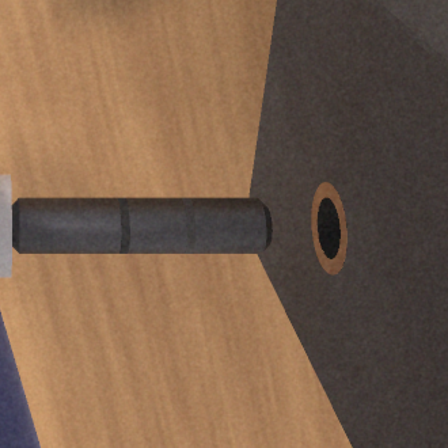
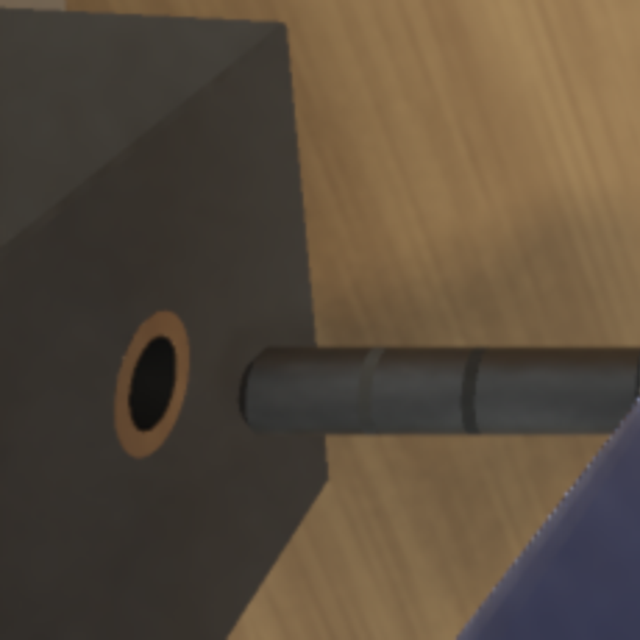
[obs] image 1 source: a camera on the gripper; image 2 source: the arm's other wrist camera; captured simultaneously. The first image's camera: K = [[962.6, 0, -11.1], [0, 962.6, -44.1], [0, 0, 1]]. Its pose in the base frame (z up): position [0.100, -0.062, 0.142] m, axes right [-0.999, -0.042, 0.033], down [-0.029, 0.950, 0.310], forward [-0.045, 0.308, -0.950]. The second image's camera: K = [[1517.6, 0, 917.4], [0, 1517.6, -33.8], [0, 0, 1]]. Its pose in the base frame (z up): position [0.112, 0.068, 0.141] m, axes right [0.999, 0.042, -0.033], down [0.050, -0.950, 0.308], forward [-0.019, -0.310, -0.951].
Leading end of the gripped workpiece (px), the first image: (266, 225)
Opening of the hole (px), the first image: (328, 228)
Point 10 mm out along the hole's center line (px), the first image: (244, 226)
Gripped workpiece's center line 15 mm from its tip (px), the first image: (138, 225)
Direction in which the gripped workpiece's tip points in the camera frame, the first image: [1.00, 0.00, 0.00]
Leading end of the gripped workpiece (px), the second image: (251, 390)
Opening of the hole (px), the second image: (153, 383)
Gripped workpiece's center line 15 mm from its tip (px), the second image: (453, 390)
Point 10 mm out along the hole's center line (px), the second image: (286, 390)
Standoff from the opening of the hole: 7.4 mm
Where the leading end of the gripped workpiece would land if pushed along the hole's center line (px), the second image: (153, 385)
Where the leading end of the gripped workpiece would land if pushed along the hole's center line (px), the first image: (328, 226)
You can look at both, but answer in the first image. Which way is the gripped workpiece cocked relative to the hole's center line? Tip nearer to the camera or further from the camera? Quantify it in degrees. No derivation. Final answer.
Nearer, 3°
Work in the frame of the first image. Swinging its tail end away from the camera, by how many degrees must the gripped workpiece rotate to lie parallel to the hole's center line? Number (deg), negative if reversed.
-3
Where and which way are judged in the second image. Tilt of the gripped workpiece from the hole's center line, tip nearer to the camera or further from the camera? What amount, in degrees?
0°
